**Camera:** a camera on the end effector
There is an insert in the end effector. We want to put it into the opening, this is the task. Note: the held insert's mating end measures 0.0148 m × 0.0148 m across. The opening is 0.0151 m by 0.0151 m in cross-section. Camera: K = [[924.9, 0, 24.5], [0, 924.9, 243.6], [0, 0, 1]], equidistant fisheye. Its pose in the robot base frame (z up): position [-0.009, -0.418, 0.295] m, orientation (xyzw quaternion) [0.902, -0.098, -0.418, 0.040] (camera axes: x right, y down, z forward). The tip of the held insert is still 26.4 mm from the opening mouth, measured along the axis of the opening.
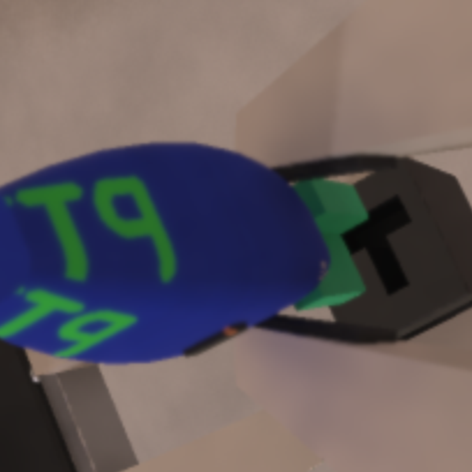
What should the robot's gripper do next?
It's lined up and straight, so guide it straight in.

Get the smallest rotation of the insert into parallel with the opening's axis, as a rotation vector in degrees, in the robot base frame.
[0, 0, 0]

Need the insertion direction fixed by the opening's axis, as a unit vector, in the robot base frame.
[-0.22, -0.13, -0.97]

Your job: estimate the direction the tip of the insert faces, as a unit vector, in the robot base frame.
[-0.22, -0.12, -0.97]

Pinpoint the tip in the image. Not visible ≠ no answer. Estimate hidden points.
[334, 252]

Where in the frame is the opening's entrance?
[380, 252]

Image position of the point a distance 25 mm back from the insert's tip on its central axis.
[272, 253]

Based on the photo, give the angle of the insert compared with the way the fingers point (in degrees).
49.7

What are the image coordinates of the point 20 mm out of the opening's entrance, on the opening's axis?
[347, 252]

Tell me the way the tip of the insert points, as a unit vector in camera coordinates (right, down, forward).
[0.61, 0.00, 0.79]

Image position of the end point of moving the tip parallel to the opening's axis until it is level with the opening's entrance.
[380, 252]

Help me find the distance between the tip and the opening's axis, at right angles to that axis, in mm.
0.0
